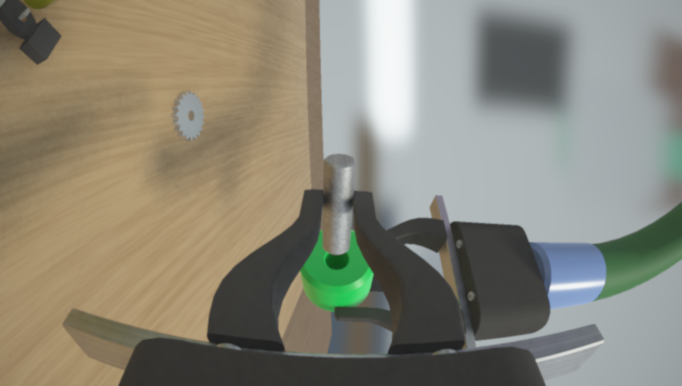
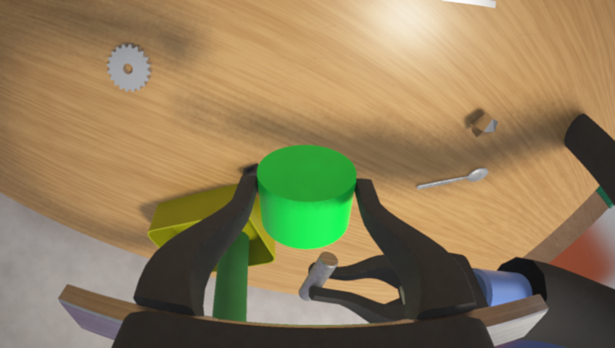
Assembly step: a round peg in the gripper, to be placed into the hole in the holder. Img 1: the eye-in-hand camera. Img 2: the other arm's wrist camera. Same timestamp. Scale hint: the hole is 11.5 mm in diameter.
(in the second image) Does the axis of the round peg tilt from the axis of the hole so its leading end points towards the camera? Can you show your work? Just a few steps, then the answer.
Leading end at (329, 258)
30 mm back along its center line: (310, 288)
If it were straight, that would be at (324, 288)
The difference has a component of 2.3 px towards the camera
At about 1.41 px/mm, that's 2.3 / 1.41 = 1.6 mm
Its tail end leans asin(1.6 / 30) = 3° that way, so its leading end points away from the camera
Answer: no
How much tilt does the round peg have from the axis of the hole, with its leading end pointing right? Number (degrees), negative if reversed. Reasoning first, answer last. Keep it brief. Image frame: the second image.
Leading end at (329, 258)
30 mm back along its center line: (310, 288)
If it were straight, that would be at (324, 288)
The difference has a component of 14.7 px left
At about 1.7 px/mm, that's 14.7 / 1.7 = 8.6 mm
Its tail end leans asin(8.6 / 30) = 17° that way, so its leading end points right
Answer: 17
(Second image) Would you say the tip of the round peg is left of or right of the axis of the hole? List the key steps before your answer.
Leading end at (329, 258), hole at (309, 219)
Gap along the axis ≈ 28.4 mm
Pushed straight in, it lands at (334, 219)
Its miss has a component of 25.4 px right
Scale that way ≈ 2.26 px/mm
Offset = 25.4 / 2.26 = 11.2 mm
Answer: right
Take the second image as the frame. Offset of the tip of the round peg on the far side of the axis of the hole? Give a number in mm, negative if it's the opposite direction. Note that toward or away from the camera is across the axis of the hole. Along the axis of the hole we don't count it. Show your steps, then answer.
The second image: leading end at (329, 258), hole at (309, 219)
The first image: leading end at (336, 246), hole at (336, 258)
Let g be the gap along the axis, d the offset away from the second image's camera, and s the offset to the right in the second image
s ≈ 11.2 mm
In the second image it looks 19.9 mm out along the axis: 0.71 g - 0.7 d + 0.04 s = 19.9
In the first image it looks -0.3 mm across the axis (right is positive): -1.0 d + 0.08 s = -0.3
Solving: g = 28.6 mm, d = 1.2 mm
Answer: 1.2
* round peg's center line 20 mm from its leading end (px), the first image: (337, 203)
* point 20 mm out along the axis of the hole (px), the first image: (336, 235)
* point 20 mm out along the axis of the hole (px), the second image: (307, 248)
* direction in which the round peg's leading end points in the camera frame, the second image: [0.33, -0.79, -0.52]
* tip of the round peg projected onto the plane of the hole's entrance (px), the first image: (336, 279)
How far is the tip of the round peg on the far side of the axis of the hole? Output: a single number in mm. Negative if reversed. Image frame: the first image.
-11.3
